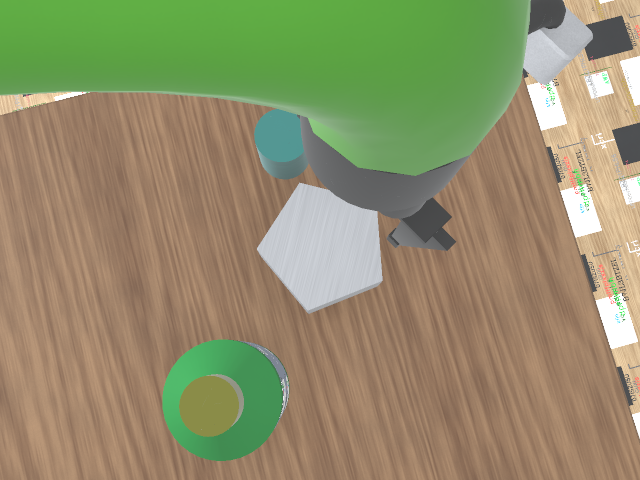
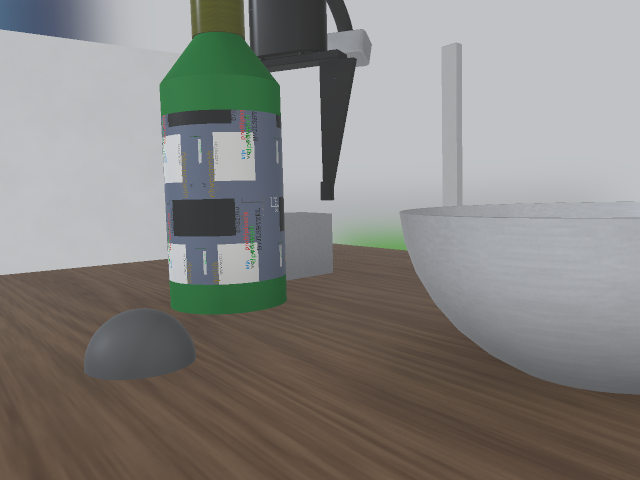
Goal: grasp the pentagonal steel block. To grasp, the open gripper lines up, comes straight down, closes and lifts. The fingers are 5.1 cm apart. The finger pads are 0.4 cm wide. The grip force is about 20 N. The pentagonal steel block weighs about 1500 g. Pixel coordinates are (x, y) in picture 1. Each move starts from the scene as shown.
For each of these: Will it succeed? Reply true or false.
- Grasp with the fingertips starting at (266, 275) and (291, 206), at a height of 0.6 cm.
false
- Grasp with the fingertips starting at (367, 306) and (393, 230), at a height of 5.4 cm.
false
